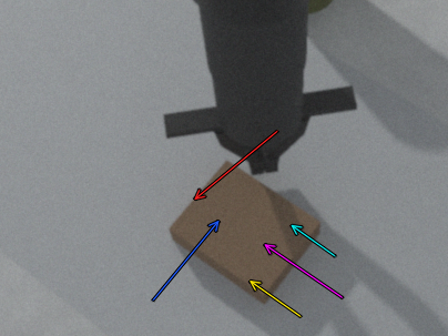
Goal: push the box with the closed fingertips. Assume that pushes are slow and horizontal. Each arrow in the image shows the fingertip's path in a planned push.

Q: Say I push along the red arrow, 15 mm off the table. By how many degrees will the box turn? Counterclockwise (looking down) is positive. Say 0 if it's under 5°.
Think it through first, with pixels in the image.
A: The push goes from [277, 131] to [195, 198].
In the image, it goes mostly left.
The center of mass is at [245, 231].
The push's line passes above the center of mass.
Pushing left, above the center of mass, turns it counterclockwise.
Answer: 39
